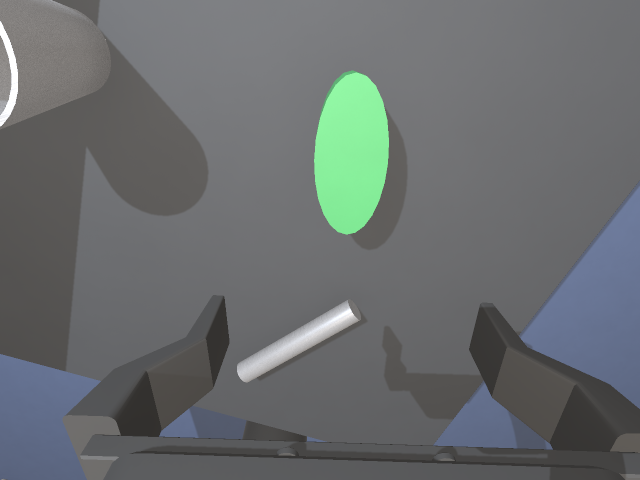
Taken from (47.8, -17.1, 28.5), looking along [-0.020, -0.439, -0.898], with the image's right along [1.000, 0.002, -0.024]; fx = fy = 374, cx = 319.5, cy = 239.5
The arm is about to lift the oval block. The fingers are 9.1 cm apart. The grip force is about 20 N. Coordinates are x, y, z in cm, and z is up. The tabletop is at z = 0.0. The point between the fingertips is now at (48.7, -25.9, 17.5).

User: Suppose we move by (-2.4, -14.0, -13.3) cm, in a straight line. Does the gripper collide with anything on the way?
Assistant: No

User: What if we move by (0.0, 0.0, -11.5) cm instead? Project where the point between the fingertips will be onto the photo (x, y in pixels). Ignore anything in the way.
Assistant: (341, 209)

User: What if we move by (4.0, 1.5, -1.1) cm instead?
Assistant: (458, 274)
